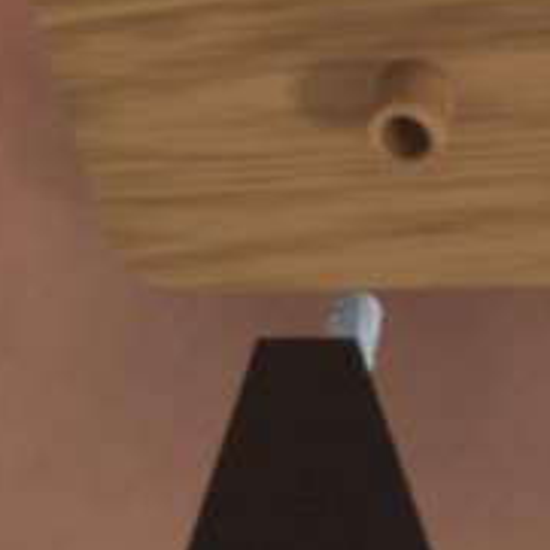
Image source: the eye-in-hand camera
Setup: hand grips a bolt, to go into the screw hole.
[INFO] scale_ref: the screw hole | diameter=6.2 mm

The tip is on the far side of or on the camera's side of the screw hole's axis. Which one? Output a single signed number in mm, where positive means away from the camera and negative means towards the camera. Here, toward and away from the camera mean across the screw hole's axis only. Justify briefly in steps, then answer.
Tip at (358,309), screw hole at (403,139)
Gap along the axis ≈ 28.1 mm
Pushed straight in, it lands at (401,145)
Its miss has a component of 6.5 px away from the camera
Scale that way ≈ 6.68 px/mm
Offset = 6.5 / 6.68 = 1.0 mm
=> 1.0
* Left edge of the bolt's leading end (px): (335,302)
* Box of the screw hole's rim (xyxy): [378, 117, 428, 160]
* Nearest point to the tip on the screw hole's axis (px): (360,302)
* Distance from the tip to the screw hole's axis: 1.0 mm
